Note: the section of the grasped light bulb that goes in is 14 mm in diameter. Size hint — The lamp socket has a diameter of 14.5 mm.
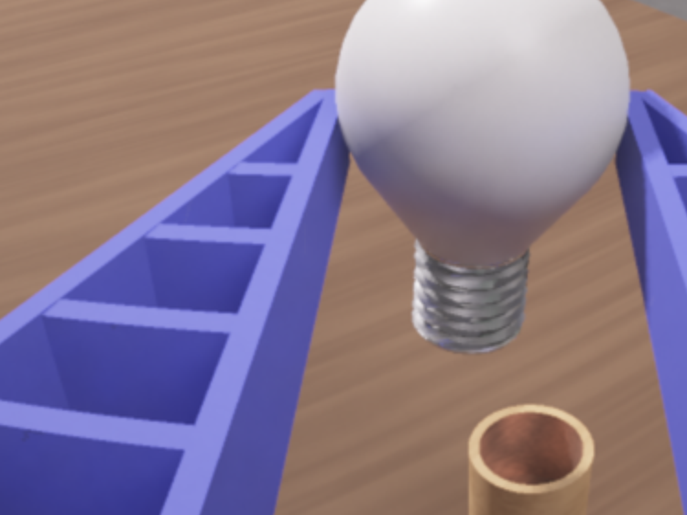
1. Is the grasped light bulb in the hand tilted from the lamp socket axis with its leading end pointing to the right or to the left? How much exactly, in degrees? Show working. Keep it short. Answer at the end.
Leading end at (468, 322)
30 mm back along its center line: (481, 109)
If it were straight, that would be at (467, 108)
The difference has a component of 14.0 px to the right
At about 9.11 px/mm, that's 14.0 / 9.11 = 1.5 mm
Its rear end leans asin(1.5 / 30) = 3° that way, so its leading end points to the left
Final answer: left, 3°
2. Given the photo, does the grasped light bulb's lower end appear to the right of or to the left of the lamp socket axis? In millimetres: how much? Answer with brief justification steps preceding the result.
Leading end at (468, 322), lamp socket at (531, 447)
Gap along the axis ≈ 22.6 mm
Pushed straight in, it lands at (468, 444)
Its miss has a component of 63.2 px to the left
Scale that way ≈ 7.27 px/mm
Offset = 63.2 / 7.27 = 8.7 mm
Final answer: left, 8.7 mm
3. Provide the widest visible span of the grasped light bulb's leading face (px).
107 px
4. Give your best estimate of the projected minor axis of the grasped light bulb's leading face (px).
66 px
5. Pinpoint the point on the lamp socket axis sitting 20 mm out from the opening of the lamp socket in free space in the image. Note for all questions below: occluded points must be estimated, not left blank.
(537, 340)
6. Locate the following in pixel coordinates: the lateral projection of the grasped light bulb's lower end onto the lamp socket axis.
(538, 324)
